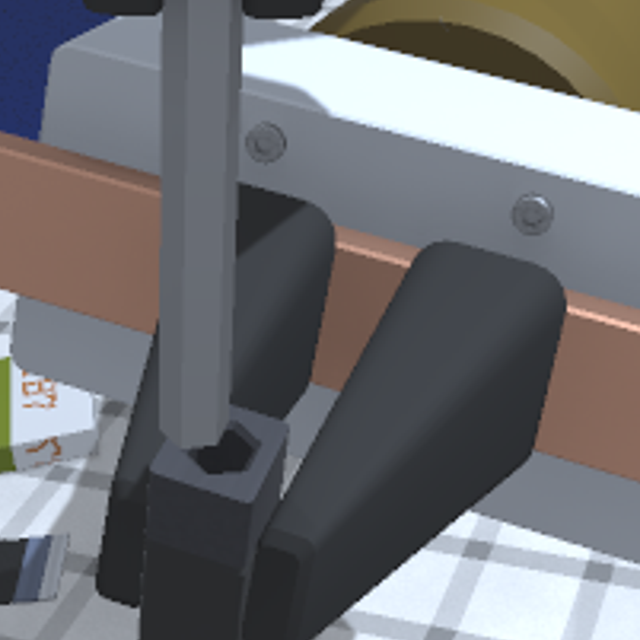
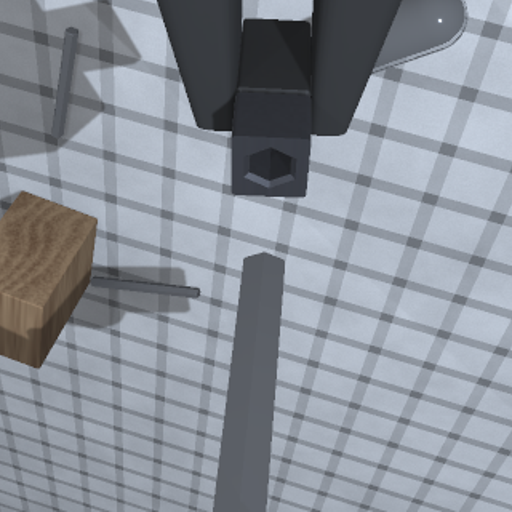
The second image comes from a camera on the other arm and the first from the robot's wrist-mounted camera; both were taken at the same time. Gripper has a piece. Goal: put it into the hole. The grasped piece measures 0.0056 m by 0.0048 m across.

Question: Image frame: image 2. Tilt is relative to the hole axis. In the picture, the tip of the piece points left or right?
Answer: right
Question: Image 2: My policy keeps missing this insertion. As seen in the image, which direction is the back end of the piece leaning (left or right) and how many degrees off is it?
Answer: Left, 2 degrees
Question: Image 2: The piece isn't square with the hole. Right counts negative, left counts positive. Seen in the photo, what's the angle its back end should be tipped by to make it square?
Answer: -2°
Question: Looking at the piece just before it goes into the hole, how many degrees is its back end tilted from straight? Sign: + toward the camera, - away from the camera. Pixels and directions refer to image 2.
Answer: -2°
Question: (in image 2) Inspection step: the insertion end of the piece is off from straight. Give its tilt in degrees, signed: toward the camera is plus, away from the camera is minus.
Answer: 2°
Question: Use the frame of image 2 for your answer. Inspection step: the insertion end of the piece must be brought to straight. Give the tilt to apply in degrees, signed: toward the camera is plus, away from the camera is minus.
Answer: -2°
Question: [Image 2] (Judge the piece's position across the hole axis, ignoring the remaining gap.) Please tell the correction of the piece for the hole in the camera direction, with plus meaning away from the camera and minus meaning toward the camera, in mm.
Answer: -7.4 mm
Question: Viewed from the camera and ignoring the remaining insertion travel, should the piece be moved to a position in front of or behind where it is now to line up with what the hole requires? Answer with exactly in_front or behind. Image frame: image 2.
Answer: in_front
